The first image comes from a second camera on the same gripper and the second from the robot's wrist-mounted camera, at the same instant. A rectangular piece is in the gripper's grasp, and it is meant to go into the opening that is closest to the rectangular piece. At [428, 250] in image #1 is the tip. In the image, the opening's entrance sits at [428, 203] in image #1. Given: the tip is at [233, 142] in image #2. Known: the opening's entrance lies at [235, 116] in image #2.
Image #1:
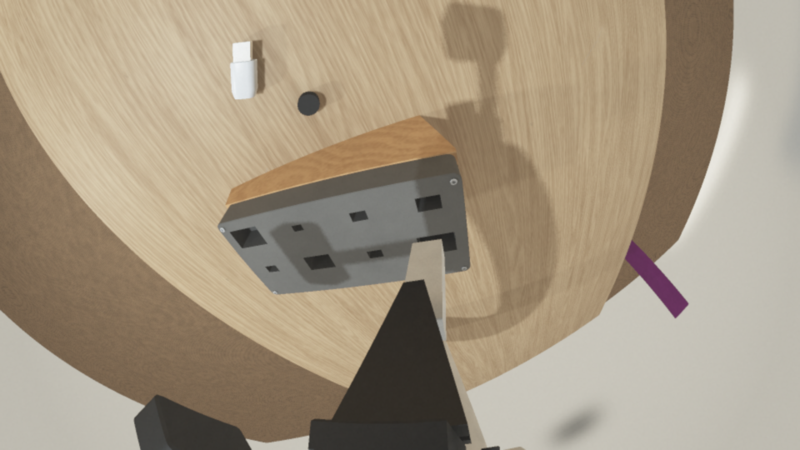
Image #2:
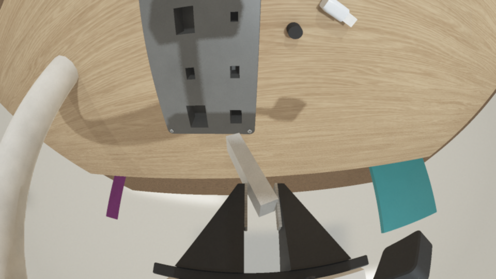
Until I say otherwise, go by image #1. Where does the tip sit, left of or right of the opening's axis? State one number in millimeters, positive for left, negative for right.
3.2
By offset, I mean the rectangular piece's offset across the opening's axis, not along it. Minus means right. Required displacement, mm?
-3.2 mm
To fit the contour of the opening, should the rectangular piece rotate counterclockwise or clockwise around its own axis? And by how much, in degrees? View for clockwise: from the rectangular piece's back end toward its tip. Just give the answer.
0°
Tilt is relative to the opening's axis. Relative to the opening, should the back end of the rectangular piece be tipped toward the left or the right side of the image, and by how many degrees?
Toward the right side, 4 degrees
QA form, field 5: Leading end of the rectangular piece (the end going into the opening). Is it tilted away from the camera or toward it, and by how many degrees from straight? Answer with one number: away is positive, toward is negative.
22°
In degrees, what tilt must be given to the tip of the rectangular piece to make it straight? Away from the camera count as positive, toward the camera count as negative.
-22°
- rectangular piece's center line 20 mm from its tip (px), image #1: [427, 268]
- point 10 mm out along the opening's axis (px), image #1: [430, 213]
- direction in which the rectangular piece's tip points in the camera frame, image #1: [0.12, -0.37, 0.92]
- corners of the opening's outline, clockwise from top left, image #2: [229, 110], [241, 110], [241, 123], [230, 123]
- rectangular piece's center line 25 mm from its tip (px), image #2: [244, 163]
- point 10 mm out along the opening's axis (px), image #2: [235, 123]
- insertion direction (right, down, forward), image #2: [0.00, -0.68, 0.73]
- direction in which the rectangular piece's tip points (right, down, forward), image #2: [-0.38, -0.61, 0.70]
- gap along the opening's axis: 39.6 mm
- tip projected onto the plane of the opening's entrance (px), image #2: [235, 114]
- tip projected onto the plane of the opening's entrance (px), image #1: [423, 204]
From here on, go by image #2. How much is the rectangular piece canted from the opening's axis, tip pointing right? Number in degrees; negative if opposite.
-22
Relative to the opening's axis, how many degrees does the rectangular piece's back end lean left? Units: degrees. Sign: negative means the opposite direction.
-22
